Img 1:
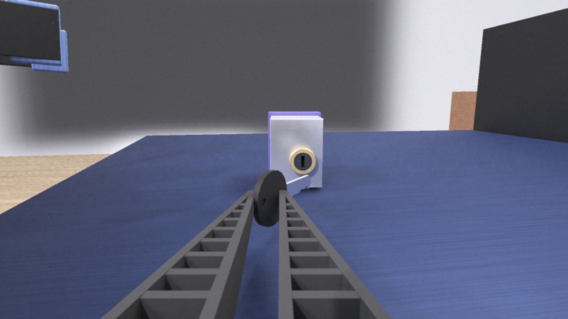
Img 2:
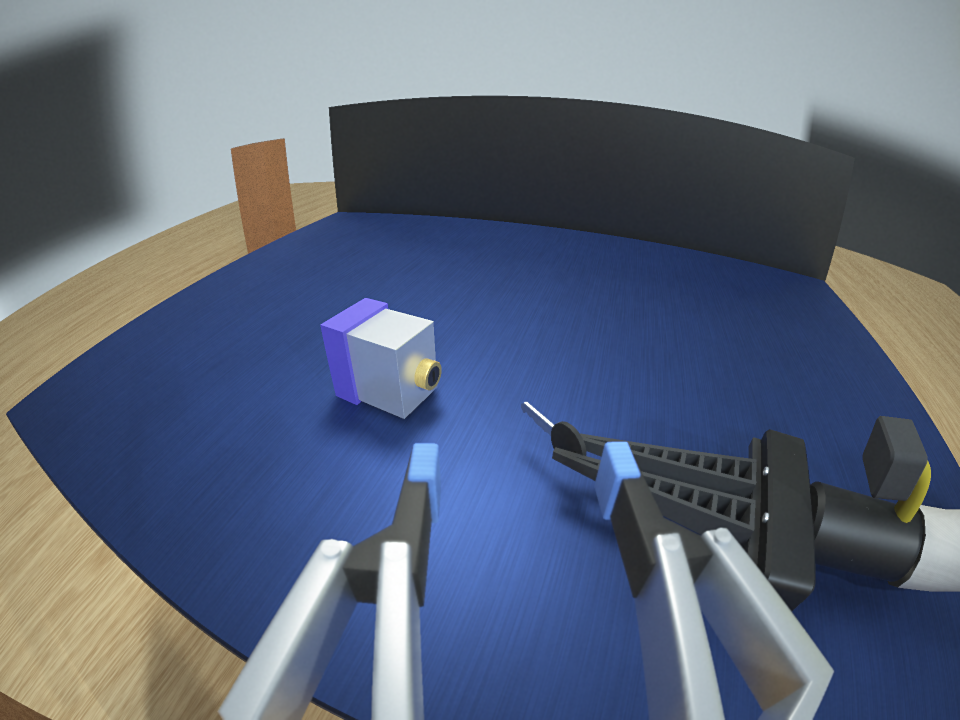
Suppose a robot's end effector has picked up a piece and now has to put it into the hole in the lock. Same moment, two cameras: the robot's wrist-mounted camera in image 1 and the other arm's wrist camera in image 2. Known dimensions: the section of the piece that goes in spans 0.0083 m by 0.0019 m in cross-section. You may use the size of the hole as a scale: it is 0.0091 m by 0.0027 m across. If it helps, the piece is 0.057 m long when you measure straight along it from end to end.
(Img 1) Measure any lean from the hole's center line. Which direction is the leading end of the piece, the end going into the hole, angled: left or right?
right
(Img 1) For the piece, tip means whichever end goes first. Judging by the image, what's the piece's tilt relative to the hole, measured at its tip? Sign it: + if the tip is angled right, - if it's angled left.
30°
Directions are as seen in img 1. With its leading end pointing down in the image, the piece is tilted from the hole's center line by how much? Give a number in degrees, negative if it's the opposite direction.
+1
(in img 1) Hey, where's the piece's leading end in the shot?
[309, 181]
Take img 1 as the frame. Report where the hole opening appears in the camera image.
[302, 161]
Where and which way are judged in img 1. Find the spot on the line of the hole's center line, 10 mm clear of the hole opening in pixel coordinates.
[303, 164]
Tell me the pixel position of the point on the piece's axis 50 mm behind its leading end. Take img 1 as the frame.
[263, 201]
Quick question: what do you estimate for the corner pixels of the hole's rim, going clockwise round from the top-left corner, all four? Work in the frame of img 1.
[301, 155], [304, 155], [304, 167], [301, 167]
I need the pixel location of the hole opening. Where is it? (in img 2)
[433, 376]
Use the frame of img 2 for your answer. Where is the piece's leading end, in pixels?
[522, 404]
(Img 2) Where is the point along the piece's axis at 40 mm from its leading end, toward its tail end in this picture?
[564, 441]
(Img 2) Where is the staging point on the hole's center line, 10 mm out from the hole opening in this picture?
[446, 380]
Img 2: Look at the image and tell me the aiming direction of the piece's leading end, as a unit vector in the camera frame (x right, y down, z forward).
[-0.52, -0.45, 0.73]
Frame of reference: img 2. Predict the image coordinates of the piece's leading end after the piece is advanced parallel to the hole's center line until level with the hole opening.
[433, 375]
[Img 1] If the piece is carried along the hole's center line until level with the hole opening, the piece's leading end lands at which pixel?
[302, 160]
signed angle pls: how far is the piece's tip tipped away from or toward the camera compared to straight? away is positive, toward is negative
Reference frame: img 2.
+24°
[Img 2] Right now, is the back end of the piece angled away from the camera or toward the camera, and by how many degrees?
Toward the camera, 24 degrees
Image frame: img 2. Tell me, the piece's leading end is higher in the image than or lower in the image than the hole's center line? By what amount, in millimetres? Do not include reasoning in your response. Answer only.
higher, 0.4 mm
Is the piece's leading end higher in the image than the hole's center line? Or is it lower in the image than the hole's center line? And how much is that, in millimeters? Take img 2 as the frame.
higher, 0.4 mm
